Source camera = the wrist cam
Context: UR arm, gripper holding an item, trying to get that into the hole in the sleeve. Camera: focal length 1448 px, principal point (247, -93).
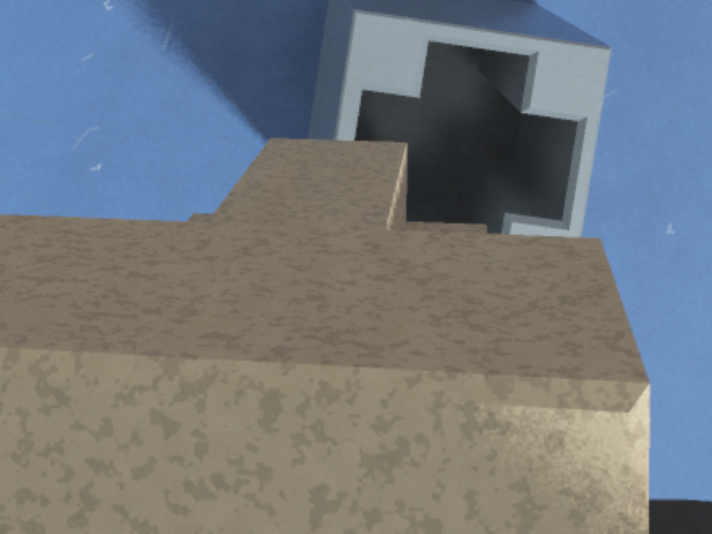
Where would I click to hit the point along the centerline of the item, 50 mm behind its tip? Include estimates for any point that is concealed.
(273, 480)

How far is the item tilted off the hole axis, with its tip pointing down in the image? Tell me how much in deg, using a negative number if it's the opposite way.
1

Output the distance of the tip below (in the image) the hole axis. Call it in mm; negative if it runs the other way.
1.8

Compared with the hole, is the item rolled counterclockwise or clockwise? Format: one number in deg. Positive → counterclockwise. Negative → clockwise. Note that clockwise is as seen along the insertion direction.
8

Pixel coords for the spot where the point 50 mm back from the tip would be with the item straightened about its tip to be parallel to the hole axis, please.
(380, 499)

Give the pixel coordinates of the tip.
(337, 286)

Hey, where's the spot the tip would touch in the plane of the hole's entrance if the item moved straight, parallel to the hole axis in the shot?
(314, 169)

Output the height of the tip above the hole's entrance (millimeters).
54.9 mm

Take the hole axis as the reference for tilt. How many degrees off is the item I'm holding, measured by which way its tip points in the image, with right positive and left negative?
9°

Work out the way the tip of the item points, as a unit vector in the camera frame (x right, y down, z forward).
[0.15, -0.03, 0.99]

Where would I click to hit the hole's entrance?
(463, 156)
